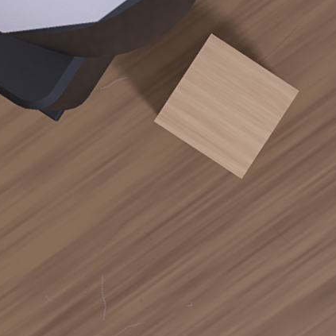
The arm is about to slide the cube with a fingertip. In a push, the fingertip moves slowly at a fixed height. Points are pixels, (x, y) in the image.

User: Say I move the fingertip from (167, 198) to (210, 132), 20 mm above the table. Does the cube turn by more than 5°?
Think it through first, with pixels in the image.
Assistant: In the image, it goes mostly up.
The center of mass is at (226, 106).
The push's line passes through the center of mass.
Pushing up, through the center of mass, slides it with almost no turn.
Answer: No.
